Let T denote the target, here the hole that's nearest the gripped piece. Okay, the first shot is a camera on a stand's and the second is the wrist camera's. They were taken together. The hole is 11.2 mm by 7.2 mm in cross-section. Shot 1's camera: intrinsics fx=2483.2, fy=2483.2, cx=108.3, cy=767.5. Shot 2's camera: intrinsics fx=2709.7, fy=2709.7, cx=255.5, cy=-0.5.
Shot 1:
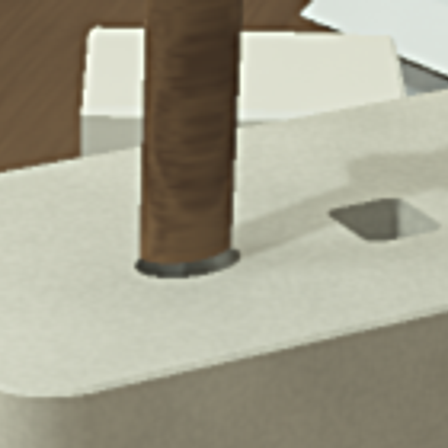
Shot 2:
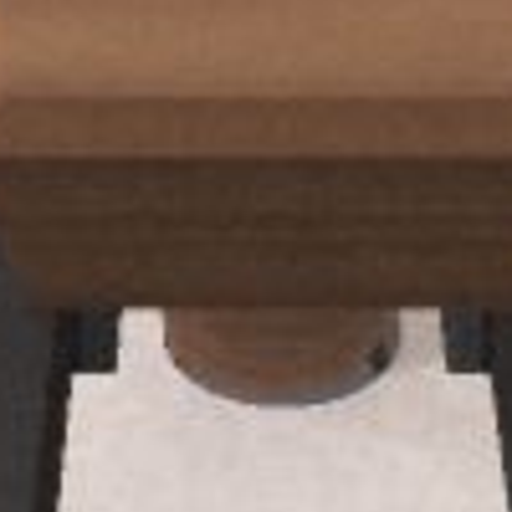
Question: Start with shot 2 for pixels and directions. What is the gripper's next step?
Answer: It's lined up and straight, so guide it straight in.
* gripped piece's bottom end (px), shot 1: (185, 249)
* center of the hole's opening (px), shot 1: (188, 260)
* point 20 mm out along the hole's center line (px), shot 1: (195, 59)
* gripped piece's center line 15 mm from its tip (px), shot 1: (191, 99)
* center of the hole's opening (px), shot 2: (282, 330)
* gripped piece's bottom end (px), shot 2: (272, 332)
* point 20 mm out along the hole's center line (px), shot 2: (287, 255)
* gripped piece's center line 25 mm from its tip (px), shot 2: (276, 233)
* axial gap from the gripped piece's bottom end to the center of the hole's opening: 1.4 mm
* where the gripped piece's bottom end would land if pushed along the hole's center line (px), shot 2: (272, 336)
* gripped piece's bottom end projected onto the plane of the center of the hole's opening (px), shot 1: (184, 262)
